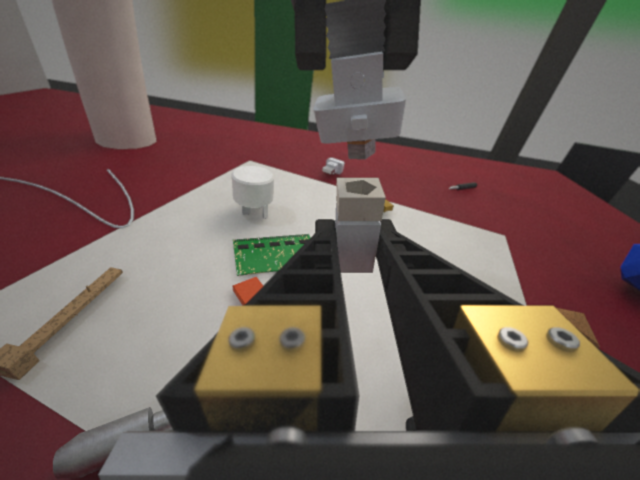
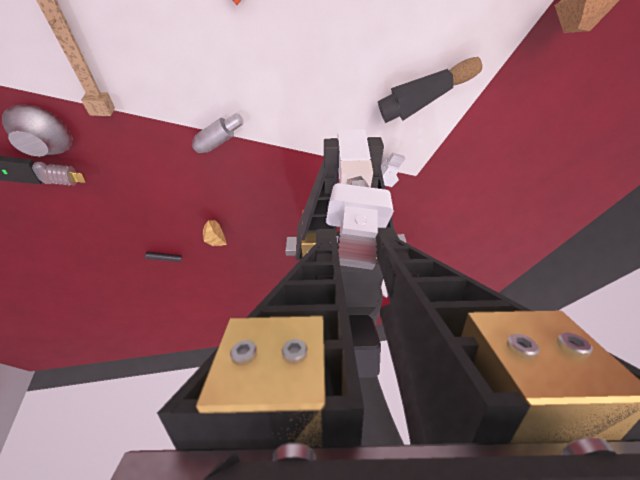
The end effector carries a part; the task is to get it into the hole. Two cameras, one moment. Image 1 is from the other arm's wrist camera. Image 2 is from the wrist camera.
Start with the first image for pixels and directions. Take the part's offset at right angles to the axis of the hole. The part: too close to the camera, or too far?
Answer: Too far
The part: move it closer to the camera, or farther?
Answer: Closer
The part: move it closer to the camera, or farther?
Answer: Closer
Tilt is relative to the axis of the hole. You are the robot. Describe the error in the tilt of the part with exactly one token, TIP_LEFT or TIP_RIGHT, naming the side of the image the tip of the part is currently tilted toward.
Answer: TIP_RIGHT
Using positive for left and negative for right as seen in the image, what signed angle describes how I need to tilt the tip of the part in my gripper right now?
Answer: 7°
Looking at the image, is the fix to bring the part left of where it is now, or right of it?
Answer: The fix is to bring it right.
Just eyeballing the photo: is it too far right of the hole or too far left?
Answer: It's too far left.
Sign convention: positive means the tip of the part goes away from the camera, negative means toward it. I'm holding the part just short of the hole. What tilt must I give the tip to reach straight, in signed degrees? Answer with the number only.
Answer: -3
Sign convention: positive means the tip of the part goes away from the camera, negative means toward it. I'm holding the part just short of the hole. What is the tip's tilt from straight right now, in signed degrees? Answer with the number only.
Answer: 3
